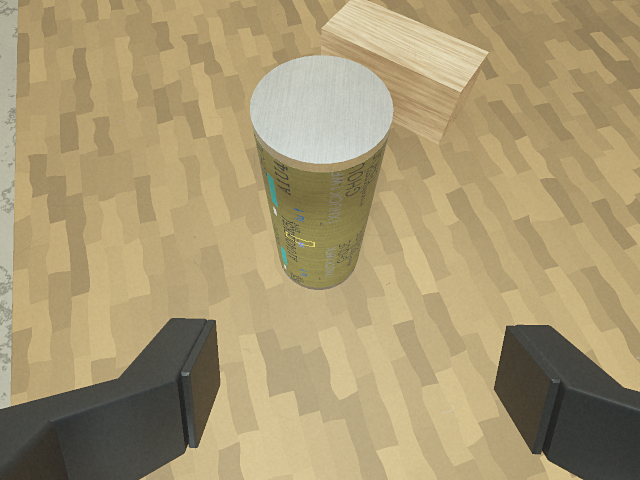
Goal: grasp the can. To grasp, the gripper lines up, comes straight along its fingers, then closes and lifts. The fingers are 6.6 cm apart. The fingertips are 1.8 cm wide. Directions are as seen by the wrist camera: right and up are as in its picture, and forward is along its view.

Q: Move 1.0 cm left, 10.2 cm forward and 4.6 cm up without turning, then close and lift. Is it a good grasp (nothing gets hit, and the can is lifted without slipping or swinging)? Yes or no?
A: Yes
